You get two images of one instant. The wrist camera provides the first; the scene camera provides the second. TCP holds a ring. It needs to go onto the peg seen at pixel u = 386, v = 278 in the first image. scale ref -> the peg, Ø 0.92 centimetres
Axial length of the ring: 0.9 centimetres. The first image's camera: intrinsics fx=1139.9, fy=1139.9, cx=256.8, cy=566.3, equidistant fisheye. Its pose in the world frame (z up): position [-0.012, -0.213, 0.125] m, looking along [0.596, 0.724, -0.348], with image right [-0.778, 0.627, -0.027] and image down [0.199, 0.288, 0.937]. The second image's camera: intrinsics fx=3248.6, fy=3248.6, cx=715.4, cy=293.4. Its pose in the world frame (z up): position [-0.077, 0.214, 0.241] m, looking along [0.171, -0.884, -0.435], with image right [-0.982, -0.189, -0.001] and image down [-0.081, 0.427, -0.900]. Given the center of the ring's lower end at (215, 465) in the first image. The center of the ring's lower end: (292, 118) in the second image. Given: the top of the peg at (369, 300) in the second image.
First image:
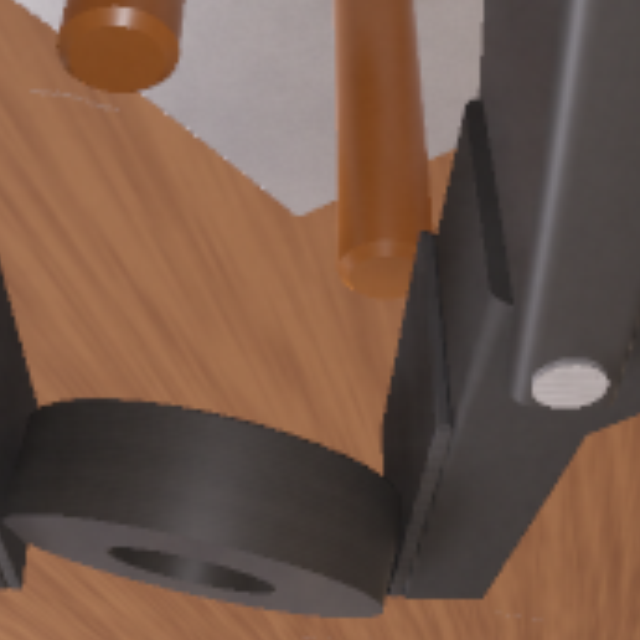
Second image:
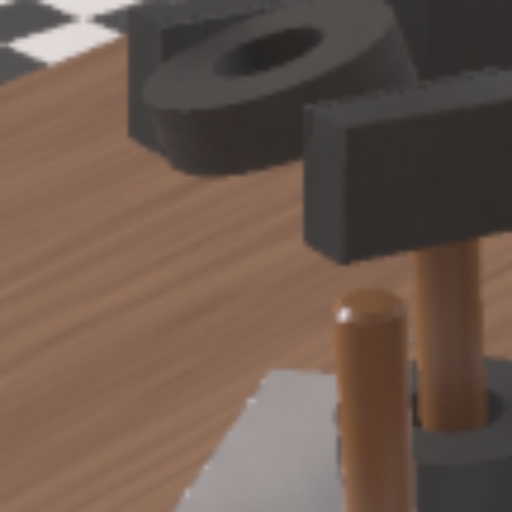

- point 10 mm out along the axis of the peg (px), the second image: (365, 228)
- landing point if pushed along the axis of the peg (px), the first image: (224, 274)
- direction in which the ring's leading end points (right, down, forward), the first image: [0.22, -0.96, 0.15]
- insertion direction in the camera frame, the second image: [0.00, 0.90, 0.43]
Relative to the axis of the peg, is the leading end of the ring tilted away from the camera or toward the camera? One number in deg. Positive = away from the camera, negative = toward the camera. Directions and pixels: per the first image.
-11.0
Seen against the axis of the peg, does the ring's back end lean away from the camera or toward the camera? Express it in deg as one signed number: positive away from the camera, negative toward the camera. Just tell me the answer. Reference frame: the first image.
11.0
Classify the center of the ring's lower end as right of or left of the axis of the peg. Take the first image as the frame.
left
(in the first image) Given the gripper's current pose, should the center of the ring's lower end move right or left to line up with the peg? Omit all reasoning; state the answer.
right
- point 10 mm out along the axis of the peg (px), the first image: (389, 369)
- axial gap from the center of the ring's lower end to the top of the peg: 0.0200 m
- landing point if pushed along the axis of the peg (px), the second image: (301, 261)
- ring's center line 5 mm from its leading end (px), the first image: (202, 521)
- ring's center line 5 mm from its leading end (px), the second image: (279, 83)
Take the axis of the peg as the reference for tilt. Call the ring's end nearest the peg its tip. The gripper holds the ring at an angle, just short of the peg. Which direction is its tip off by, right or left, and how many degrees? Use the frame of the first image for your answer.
Right, 11.3 degrees
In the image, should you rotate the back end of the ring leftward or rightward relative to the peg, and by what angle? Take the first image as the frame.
Rightward, 11.3°
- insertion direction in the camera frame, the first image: [0.03, -0.94, 0.35]
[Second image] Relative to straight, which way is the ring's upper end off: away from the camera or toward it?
Its upper end is off away from the camera.
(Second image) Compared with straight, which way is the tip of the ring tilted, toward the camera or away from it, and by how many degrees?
Toward the camera, 3.3°
